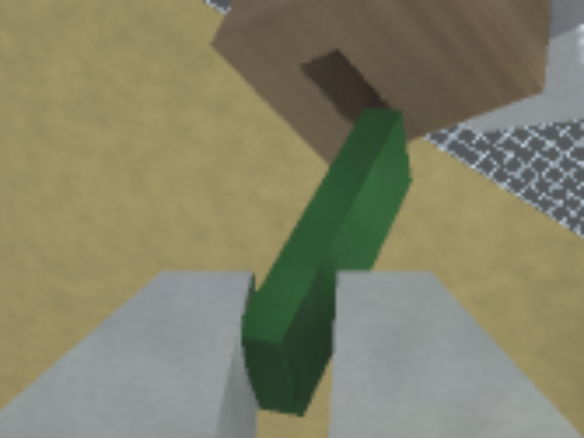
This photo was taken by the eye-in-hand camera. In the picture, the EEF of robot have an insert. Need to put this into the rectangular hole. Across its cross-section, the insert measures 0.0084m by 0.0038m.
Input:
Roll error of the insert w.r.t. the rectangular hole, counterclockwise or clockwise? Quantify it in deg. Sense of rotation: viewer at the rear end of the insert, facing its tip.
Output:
26° clockwise

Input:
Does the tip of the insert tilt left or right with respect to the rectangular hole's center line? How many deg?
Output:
9° right

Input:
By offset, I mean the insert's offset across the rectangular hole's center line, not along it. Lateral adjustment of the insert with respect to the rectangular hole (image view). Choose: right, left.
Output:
Left

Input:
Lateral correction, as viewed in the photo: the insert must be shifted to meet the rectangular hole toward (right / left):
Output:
Left

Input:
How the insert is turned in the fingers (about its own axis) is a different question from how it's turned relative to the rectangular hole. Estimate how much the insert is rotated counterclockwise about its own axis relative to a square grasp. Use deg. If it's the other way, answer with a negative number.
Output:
8

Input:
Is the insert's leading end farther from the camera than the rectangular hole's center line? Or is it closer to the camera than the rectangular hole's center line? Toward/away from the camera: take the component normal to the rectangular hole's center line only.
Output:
Farther

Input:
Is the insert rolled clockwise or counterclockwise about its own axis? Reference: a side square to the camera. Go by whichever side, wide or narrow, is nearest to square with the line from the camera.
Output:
Counterclockwise

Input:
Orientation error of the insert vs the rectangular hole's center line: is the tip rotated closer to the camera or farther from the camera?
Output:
Farther
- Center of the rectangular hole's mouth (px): [348, 92]
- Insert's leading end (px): [389, 144]
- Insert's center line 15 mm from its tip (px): [336, 246]
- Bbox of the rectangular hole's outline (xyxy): [298, 49, 396, 132]
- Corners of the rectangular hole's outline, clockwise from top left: [298, 68], [337, 49], [396, 116], [358, 132]
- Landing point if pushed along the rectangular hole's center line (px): [392, 132]
